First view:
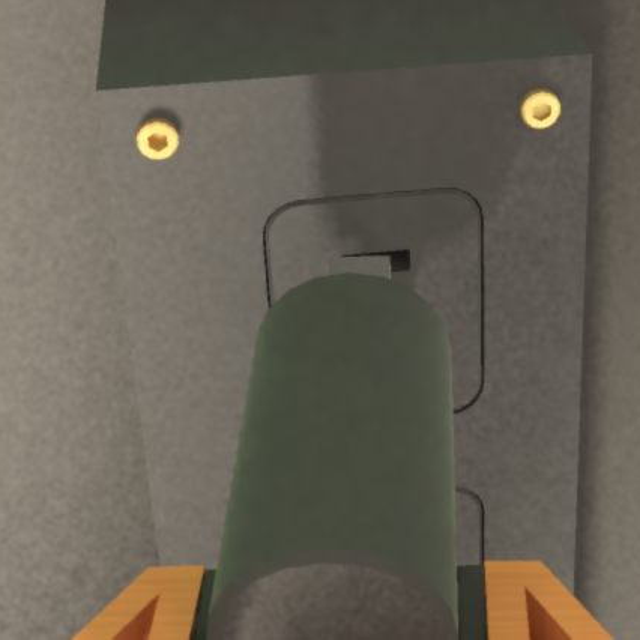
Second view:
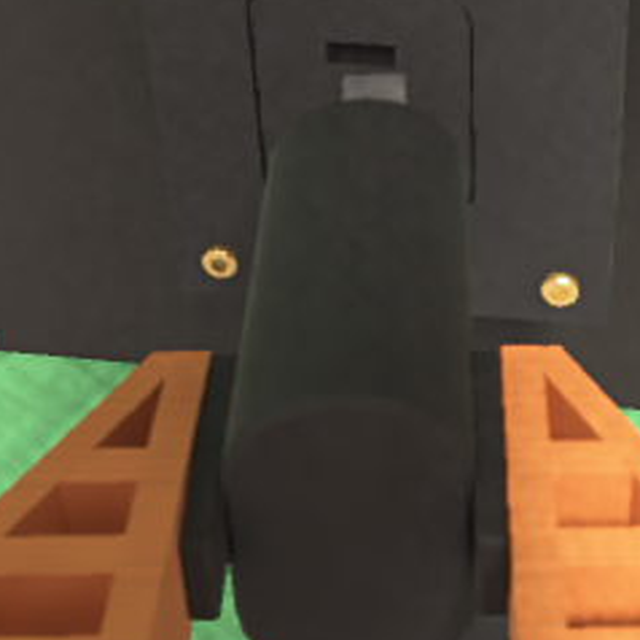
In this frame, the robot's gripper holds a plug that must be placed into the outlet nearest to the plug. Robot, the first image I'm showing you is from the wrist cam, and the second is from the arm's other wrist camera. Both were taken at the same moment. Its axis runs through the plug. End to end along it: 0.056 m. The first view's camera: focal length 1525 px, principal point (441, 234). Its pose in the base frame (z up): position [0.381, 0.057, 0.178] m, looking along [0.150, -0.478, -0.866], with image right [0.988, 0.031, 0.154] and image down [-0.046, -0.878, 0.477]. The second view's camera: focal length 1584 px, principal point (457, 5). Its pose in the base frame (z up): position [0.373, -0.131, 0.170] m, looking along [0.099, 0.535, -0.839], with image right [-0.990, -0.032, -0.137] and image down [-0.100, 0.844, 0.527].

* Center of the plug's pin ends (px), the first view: (362, 310)
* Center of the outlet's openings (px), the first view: (377, 312)
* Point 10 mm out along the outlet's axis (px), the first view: (389, 362)
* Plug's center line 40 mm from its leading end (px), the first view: (345, 567)
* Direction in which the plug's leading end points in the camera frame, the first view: [-0.01, -0.51, 0.86]
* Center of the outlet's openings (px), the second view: (363, 104)
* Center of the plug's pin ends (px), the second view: (377, 129)
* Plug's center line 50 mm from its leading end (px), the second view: (355, 494)
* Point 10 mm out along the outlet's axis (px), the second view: (344, 161)
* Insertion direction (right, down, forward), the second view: [0.14, -0.53, 0.84]
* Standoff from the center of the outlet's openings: 2.0 mm
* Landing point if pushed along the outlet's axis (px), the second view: (380, 118)
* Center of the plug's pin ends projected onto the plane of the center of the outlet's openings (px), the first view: (360, 301)
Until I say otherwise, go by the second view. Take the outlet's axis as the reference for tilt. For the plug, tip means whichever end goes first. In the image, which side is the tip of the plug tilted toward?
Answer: Left
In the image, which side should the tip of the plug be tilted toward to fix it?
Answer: Right
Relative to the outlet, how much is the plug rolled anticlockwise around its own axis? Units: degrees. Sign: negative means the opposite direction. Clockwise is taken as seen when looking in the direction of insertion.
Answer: 0
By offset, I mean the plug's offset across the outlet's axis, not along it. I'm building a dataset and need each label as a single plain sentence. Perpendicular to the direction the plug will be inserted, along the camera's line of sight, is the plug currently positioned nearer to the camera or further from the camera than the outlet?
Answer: It is positioned further from the camera.
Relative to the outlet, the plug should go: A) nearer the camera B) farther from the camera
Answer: A
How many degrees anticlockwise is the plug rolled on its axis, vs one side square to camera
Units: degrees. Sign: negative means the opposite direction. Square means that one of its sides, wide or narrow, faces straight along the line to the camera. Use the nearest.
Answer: 5
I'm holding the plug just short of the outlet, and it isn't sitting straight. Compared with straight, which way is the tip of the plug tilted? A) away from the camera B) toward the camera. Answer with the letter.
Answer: A
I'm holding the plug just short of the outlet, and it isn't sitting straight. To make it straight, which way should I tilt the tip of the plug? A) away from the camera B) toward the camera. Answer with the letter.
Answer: B
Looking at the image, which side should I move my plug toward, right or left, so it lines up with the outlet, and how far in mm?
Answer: Left, 2.2 mm
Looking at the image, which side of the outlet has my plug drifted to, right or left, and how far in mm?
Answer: Right, 2.2 mm
